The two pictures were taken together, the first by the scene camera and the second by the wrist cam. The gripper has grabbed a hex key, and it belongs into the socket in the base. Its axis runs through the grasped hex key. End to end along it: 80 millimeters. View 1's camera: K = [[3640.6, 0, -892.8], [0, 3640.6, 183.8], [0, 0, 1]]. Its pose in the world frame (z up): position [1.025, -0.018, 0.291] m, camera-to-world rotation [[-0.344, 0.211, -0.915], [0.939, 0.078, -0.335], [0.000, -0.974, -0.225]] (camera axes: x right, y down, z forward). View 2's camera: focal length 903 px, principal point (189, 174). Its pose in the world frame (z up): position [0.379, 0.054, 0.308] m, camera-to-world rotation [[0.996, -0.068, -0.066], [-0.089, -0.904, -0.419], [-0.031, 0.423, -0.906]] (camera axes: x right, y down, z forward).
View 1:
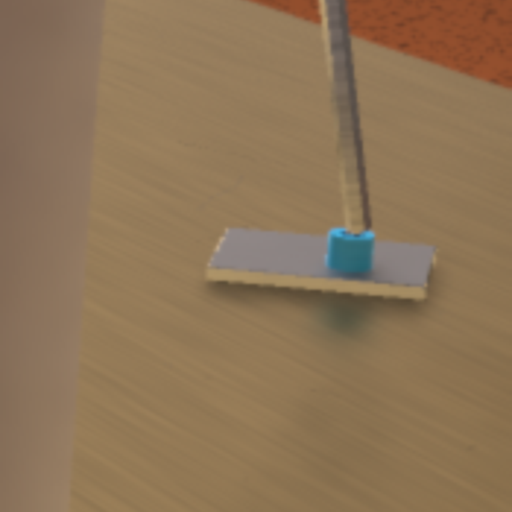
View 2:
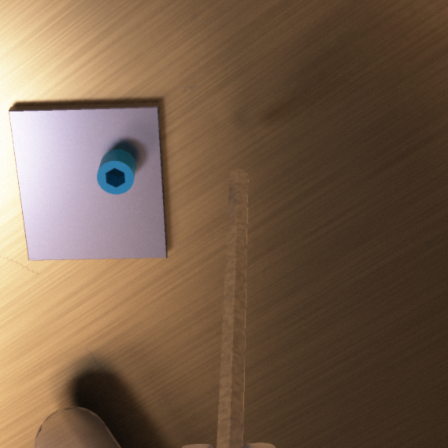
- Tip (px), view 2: (239, 176)
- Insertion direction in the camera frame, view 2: [0.03, -0.42, 0.91]
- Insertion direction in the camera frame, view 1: [0.00, 0.97, 0.23]
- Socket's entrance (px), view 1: (351, 233)
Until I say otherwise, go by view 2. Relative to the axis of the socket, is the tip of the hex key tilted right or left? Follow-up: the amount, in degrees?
Right, 1°
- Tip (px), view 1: (359, 231)
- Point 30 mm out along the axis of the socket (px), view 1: (364, 69)
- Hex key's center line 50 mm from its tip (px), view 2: (232, 359)
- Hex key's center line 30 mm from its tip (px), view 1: (339, 60)
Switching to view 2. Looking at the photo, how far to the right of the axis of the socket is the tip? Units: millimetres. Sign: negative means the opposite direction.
25.6
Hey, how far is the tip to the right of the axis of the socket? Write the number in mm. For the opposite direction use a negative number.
25.6
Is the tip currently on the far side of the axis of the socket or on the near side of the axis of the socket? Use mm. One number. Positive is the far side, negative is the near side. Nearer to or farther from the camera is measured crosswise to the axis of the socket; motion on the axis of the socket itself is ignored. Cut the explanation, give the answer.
-6.5
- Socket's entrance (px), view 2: (115, 177)
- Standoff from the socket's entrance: 6.5 mm
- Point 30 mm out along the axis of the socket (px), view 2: (98, 247)
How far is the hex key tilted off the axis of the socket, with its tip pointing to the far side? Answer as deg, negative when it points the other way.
-11
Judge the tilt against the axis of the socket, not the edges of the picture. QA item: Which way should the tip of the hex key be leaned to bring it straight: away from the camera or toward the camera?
The tip should be leaned 11° away from the camera.
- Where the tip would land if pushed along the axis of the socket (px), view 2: (238, 163)
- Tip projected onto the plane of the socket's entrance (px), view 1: (356, 268)
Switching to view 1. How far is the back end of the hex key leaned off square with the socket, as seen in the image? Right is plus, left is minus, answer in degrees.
-10°
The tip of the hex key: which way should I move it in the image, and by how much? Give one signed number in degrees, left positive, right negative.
10°
